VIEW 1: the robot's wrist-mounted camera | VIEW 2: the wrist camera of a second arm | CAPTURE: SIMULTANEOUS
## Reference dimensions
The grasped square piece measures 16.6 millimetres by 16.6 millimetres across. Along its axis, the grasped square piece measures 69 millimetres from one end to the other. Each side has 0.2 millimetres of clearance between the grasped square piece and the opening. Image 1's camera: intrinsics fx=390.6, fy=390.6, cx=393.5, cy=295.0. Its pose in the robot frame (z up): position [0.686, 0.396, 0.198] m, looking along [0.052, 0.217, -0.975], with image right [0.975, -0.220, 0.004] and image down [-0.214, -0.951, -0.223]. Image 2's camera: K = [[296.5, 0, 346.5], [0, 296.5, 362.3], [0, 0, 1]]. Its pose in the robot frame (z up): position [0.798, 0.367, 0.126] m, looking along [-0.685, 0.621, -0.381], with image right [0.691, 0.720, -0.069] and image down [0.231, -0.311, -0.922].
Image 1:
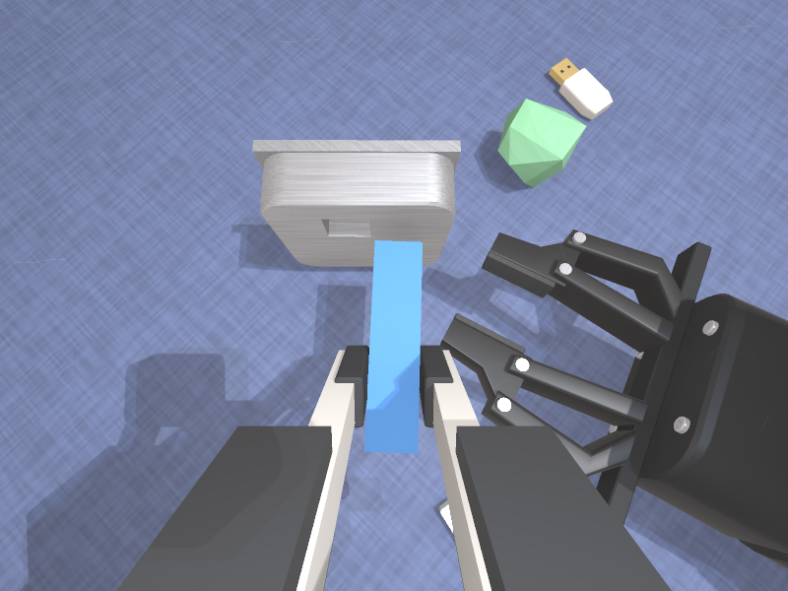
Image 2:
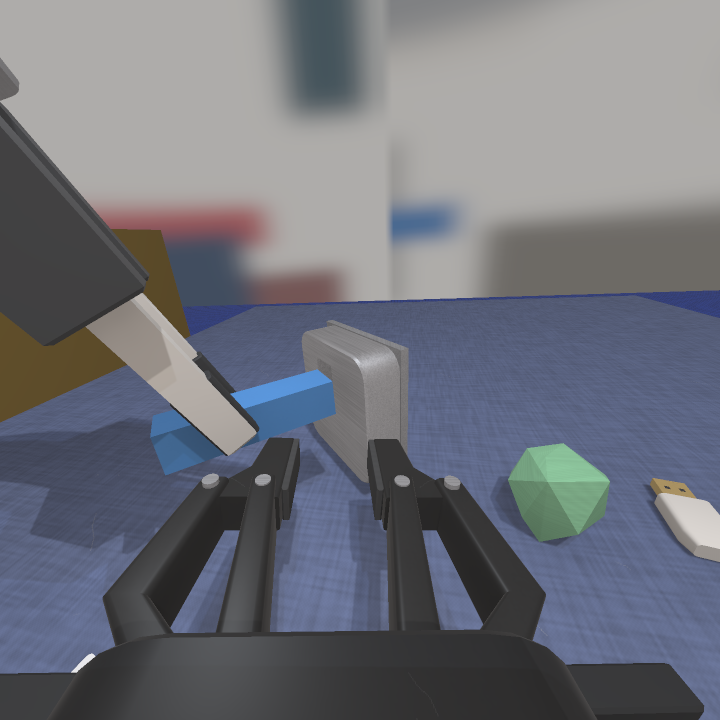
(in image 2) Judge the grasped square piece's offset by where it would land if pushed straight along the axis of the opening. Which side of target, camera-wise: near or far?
Near.
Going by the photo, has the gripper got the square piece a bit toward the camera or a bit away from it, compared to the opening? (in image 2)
A bit toward the camera, 17.8 mm.
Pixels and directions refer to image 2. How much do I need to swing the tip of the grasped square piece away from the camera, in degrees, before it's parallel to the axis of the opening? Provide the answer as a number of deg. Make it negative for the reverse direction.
+2
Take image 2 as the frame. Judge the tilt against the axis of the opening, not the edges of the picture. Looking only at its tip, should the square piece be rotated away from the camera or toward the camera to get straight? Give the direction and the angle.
Away from the camera, 2°
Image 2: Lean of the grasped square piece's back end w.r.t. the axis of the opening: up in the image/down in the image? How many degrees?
1° up
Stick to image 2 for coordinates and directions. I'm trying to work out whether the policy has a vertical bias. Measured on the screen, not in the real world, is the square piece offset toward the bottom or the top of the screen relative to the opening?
Bottom
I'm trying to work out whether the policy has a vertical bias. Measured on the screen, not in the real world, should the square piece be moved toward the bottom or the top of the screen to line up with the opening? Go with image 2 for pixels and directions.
Top
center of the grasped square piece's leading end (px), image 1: (398, 249)
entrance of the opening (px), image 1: (347, 228)
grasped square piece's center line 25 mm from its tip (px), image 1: (396, 316)
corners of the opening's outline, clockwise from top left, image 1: (320, 218), (368, 219), (371, 236), (328, 236)
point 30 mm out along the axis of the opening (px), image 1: (345, 306)
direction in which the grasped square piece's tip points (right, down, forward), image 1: [0.04, -0.98, 0.22]
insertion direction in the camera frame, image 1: [0.00, -0.97, 0.22]
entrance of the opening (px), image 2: (324, 375)
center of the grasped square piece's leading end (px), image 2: (326, 391)
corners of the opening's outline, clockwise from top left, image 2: (316, 356), (331, 366), (333, 395), (319, 384)
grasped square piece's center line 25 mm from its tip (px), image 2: (274, 407)
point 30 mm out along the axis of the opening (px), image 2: (271, 392)
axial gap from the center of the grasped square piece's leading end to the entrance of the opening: 8.9 mm
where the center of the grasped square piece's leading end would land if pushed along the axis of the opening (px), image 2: (342, 385)
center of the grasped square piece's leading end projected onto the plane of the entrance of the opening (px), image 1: (398, 226)
